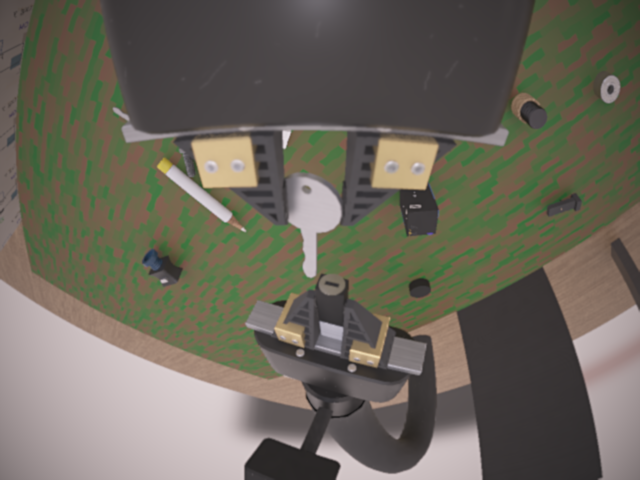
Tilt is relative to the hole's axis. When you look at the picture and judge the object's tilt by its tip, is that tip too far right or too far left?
The tip is too far left.
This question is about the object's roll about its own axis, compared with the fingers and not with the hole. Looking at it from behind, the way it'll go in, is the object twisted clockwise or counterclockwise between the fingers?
clockwise
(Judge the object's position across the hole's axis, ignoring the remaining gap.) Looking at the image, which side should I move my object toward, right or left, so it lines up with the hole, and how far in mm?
Right, 10.3 mm
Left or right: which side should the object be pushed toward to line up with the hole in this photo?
right
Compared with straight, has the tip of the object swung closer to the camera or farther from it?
farther
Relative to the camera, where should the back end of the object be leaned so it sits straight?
Away from the camera
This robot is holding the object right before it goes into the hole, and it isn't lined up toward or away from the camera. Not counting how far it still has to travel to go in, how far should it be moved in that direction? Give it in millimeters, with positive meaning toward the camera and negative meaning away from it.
+4.8 mm
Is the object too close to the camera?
No.
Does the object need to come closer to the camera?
Yes.
